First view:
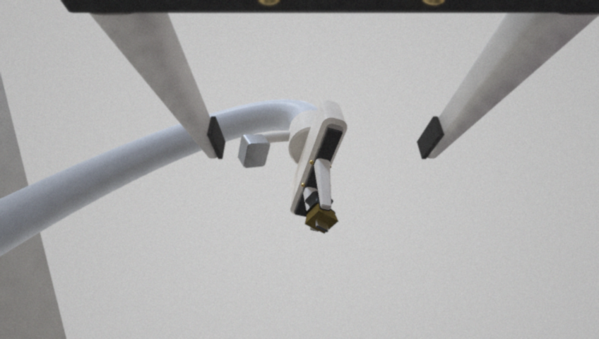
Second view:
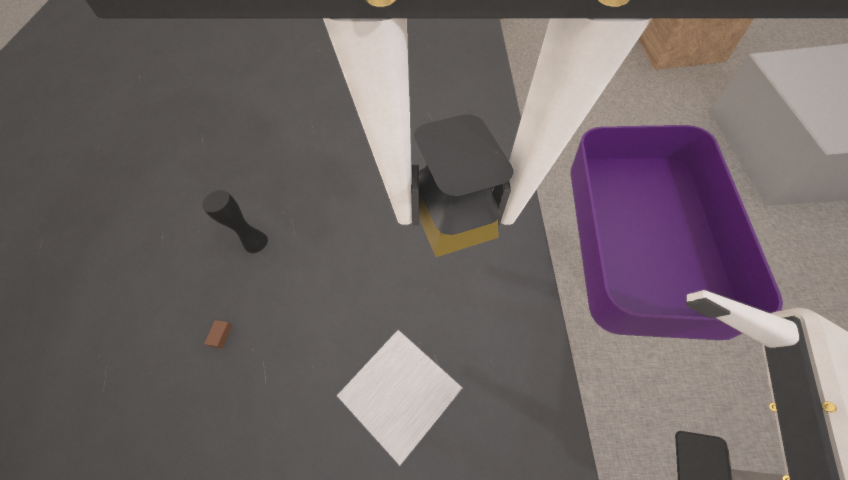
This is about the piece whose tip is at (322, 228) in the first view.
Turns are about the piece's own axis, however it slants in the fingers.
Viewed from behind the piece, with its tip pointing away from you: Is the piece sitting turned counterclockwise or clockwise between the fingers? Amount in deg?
counterclockwise, 20°
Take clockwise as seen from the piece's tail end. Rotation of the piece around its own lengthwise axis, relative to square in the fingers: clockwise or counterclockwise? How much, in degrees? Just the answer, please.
counterclockwise, 20°
